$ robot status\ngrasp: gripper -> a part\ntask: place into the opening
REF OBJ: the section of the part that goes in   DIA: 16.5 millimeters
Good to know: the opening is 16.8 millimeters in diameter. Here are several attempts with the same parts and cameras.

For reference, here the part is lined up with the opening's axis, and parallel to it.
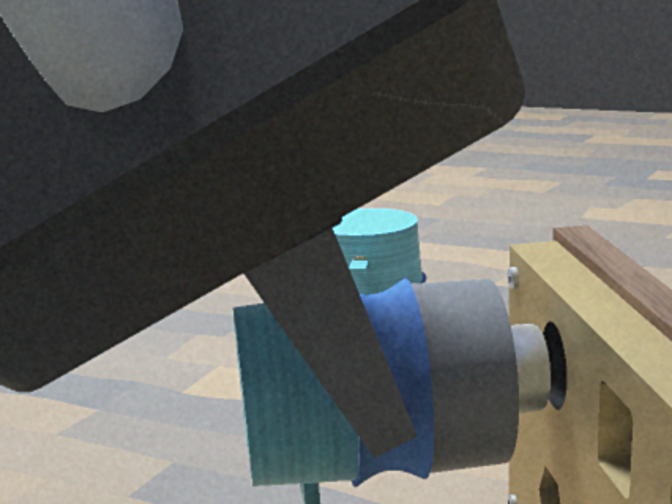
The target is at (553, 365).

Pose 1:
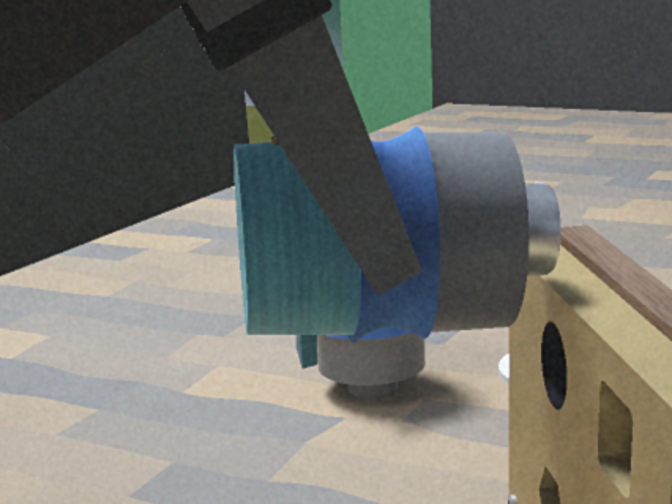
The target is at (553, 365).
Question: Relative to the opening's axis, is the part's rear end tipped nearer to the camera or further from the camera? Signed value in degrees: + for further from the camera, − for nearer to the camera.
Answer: -1
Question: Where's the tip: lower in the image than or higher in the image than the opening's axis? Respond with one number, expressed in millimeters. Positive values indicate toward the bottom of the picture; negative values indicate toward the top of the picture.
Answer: -25
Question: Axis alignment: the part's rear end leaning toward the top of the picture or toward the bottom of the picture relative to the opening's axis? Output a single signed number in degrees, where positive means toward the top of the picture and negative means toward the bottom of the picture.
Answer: 2
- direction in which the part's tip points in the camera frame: [0.98, -0.07, 0.18]

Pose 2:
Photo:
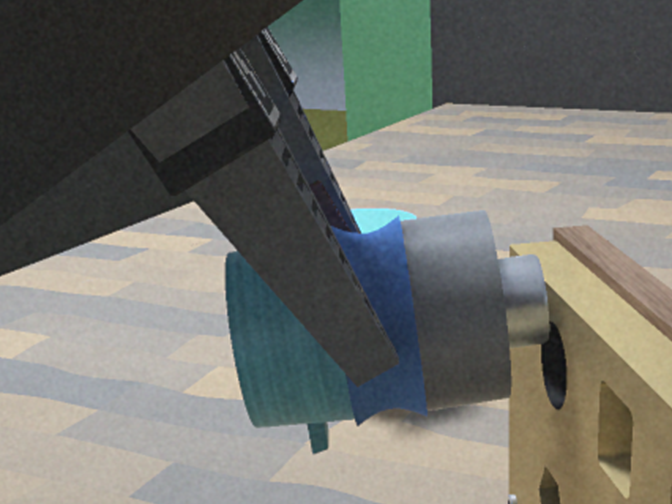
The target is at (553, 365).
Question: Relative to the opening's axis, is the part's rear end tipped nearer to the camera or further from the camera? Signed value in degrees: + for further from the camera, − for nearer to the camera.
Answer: 9
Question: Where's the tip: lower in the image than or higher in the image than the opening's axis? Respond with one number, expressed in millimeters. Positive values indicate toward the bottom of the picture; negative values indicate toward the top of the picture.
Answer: -13
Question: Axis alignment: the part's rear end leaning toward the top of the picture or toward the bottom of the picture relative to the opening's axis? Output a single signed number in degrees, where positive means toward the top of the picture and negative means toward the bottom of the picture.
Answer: -3
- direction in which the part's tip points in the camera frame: [0.99, -0.14, 0.01]

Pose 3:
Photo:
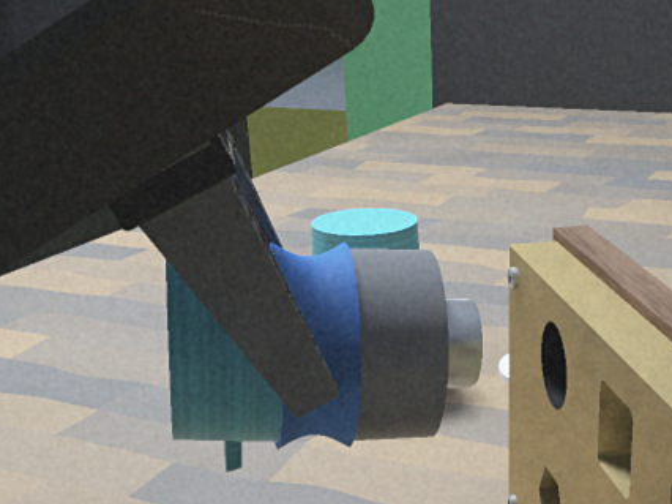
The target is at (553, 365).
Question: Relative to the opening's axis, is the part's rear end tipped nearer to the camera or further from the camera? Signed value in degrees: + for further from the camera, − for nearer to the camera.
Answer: -2
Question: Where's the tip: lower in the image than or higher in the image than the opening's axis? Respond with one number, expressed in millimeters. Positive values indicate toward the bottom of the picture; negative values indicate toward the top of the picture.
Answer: -6
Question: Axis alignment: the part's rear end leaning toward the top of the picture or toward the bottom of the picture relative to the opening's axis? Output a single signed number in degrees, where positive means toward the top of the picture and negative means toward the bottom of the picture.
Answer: 4
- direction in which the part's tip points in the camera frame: [0.98, -0.04, 0.21]

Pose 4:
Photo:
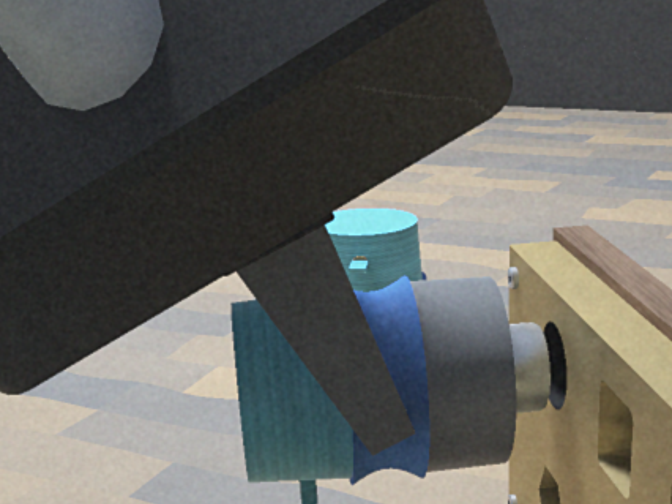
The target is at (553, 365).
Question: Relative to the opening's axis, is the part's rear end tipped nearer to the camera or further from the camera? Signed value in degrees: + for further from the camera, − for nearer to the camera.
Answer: 2
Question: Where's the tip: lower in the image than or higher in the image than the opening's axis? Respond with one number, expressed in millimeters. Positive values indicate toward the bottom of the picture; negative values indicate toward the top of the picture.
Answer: 0
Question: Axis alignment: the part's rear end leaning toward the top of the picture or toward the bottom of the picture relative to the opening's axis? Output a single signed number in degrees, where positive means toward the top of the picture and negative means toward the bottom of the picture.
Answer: 1
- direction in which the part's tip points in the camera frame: [0.99, -0.10, 0.13]

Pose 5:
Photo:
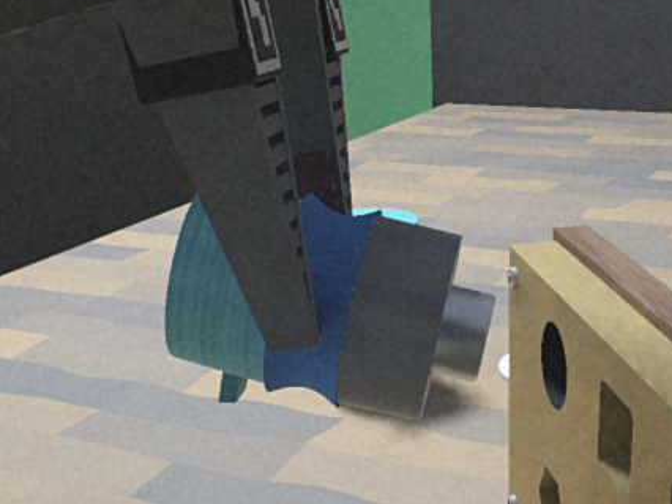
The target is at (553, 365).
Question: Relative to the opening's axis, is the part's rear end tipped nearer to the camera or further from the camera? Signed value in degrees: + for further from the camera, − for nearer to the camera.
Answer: 12
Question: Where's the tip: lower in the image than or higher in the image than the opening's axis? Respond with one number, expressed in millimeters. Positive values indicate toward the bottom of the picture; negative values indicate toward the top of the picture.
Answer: -6
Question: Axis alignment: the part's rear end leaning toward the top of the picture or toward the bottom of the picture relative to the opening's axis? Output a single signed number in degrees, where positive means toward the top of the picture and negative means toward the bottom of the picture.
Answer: 19
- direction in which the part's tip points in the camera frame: [0.97, 0.23, -0.01]

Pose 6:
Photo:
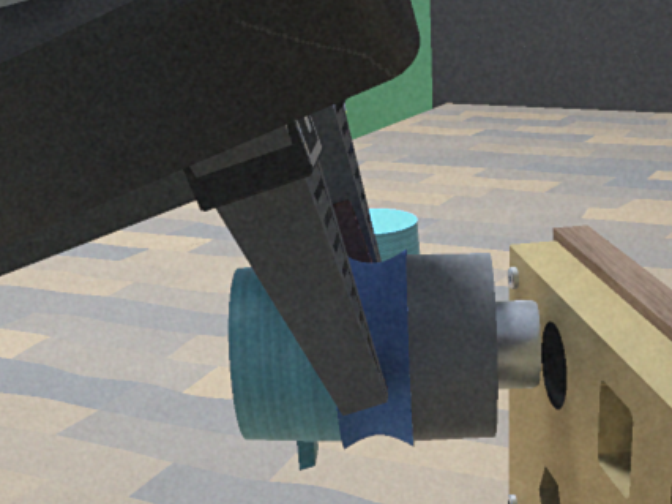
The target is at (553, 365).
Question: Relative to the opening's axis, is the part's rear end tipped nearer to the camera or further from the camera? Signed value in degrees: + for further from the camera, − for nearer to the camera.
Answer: 10
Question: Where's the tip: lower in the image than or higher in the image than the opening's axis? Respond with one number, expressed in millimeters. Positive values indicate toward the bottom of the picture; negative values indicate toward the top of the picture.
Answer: -4
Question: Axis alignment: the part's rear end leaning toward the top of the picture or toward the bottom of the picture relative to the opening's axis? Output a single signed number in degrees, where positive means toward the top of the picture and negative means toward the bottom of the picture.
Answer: 4
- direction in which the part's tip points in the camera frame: [1.00, -0.04, 0.00]

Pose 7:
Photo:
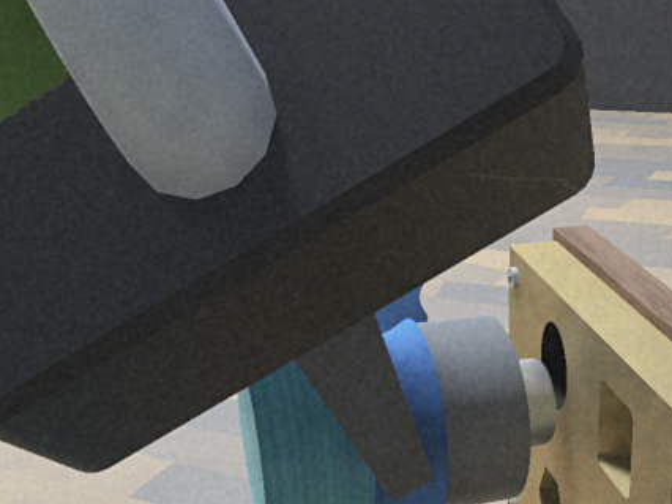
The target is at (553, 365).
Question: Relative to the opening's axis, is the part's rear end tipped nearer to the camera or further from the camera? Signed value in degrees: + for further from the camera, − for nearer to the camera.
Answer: -4
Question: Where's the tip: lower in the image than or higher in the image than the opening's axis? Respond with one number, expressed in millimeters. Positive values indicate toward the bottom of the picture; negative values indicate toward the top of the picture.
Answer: 6
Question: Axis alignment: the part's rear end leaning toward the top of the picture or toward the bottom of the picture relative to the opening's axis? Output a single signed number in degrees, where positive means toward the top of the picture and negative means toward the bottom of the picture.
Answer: -2
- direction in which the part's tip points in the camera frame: [0.96, -0.15, 0.23]
